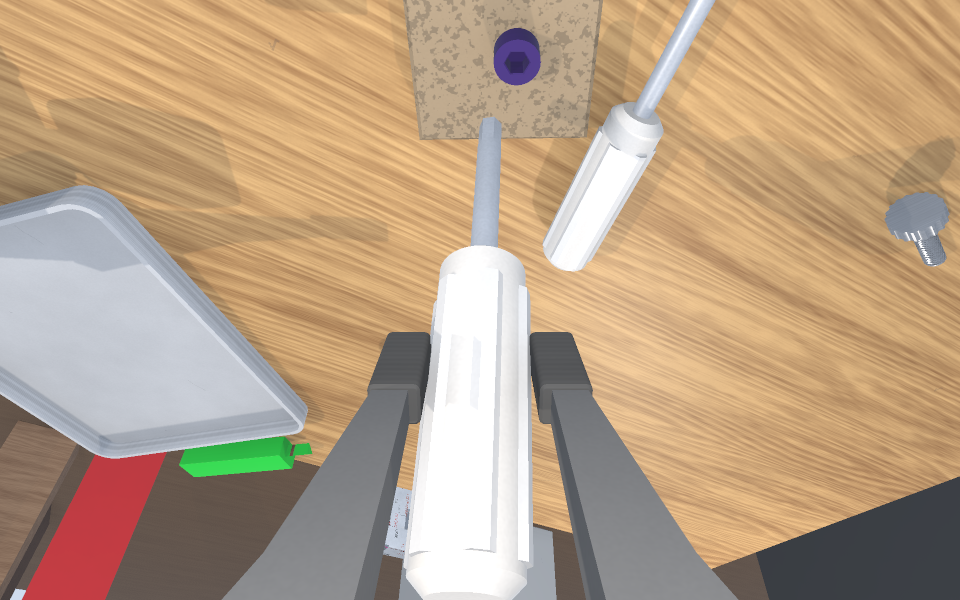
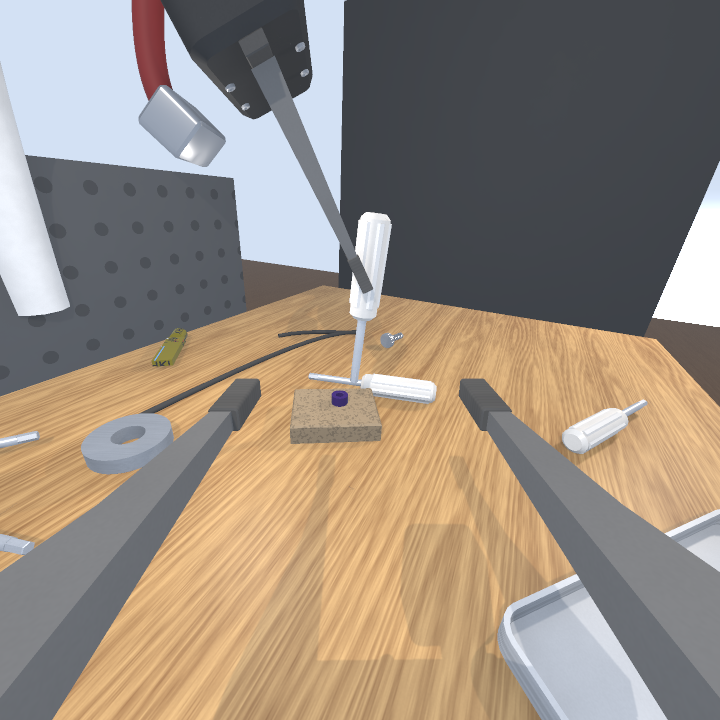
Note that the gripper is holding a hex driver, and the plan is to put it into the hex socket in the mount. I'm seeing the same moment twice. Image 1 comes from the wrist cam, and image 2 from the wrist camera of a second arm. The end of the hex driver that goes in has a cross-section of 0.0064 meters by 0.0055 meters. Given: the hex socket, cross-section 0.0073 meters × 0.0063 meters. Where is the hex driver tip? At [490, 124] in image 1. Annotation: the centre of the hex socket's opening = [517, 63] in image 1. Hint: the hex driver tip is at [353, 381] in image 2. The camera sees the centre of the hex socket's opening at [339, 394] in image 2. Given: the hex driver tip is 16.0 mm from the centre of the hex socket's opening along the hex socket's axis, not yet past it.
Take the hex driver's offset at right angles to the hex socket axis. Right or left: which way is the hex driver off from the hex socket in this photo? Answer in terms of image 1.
It's off to the left.

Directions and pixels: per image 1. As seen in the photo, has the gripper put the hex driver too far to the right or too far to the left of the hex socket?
It has put it too far to the left.

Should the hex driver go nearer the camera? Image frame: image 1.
Yes

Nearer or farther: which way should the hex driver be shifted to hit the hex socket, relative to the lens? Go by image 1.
Nearer

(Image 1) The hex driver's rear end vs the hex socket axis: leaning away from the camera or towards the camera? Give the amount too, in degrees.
Away, 4.3°

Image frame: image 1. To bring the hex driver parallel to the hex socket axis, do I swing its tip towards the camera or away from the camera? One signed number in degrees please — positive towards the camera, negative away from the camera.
-4.3

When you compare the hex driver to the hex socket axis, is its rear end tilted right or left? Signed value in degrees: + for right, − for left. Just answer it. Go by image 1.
-1.4

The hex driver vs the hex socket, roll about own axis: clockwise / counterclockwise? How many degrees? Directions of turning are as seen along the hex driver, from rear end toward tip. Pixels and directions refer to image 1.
Counterclockwise, 9.0°

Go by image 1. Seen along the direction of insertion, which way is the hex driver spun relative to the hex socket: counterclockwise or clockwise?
It's spun counterclockwise.

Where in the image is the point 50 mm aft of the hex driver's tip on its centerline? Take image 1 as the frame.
[483, 255]

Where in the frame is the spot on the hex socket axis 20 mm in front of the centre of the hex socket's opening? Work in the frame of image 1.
[518, 98]

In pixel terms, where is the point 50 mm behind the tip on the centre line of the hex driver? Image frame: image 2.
[361, 321]

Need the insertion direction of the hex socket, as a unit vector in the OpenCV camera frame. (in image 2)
[-0.05, 0.91, 0.42]

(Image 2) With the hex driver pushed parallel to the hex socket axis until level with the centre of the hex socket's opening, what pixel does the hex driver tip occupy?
[353, 399]

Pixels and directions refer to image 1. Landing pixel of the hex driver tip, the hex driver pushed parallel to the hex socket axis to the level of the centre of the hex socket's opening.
[491, 96]
